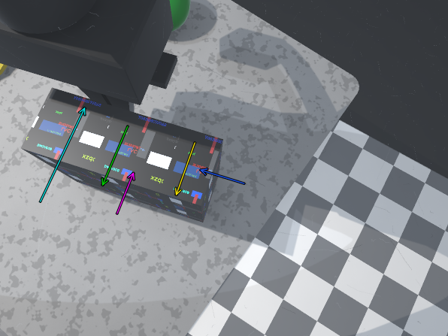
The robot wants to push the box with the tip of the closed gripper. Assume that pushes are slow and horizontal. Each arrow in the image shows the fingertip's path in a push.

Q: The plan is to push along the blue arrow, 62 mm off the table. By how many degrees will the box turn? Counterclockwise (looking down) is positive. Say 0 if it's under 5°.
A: 0
